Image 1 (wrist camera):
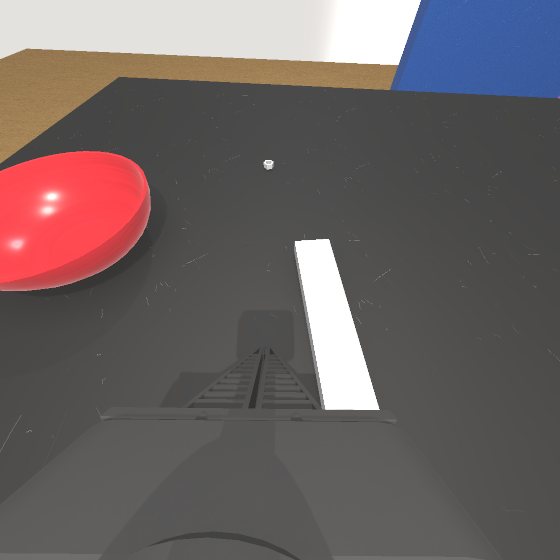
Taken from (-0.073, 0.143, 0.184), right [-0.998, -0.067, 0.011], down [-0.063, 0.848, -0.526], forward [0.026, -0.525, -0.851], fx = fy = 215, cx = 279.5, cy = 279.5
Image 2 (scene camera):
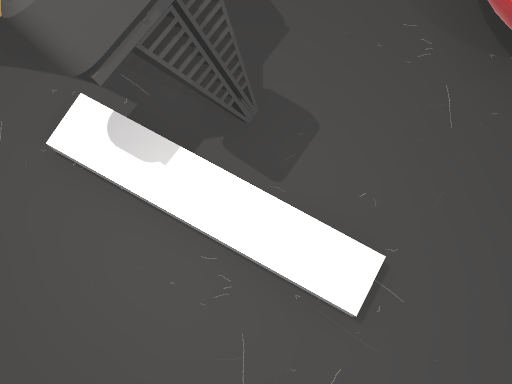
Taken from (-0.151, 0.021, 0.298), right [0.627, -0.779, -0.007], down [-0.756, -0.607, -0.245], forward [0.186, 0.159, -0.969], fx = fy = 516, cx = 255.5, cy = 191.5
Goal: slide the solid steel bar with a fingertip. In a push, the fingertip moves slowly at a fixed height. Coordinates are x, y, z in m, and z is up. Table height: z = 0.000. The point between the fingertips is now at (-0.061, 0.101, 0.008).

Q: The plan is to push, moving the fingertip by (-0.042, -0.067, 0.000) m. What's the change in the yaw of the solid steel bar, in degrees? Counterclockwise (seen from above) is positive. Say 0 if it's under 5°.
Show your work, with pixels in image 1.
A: The push goes from (265, 349) to (316, 281).
In image 1, it goes mostly up.
The center of mass is at (332, 336).
The push's line passes left of the center of mass.
Pushing up, left of the center of mass, turns it clockwise.
Answer: -11
